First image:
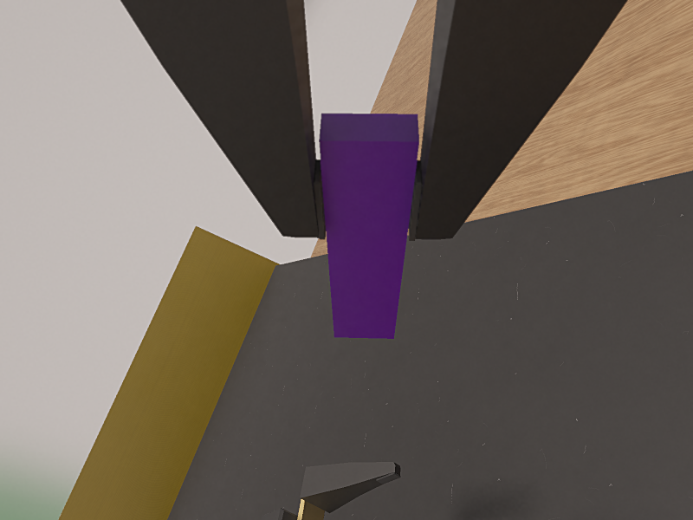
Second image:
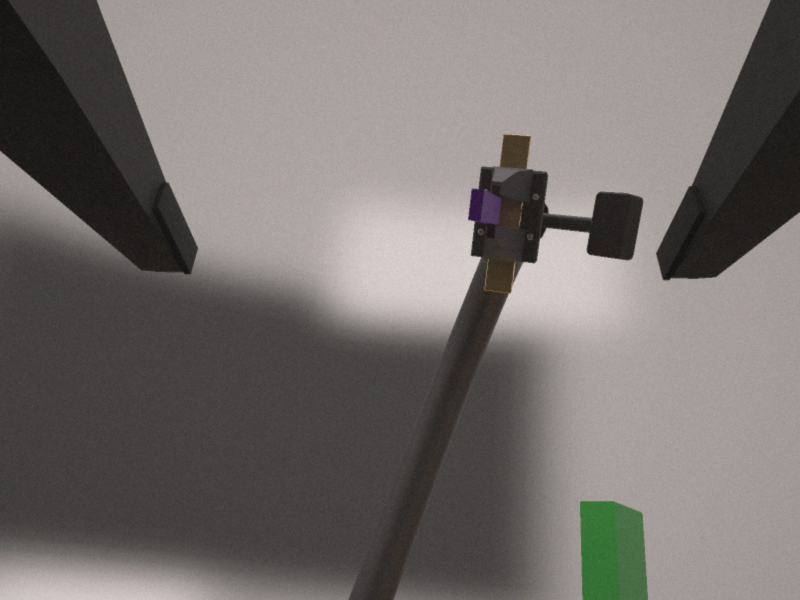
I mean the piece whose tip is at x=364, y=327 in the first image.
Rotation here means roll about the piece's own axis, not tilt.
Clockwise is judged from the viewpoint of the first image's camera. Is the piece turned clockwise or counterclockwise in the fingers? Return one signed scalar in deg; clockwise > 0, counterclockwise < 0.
0

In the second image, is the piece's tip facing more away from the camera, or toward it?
Toward

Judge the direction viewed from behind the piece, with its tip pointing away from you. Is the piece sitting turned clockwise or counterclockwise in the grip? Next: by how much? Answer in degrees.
0°
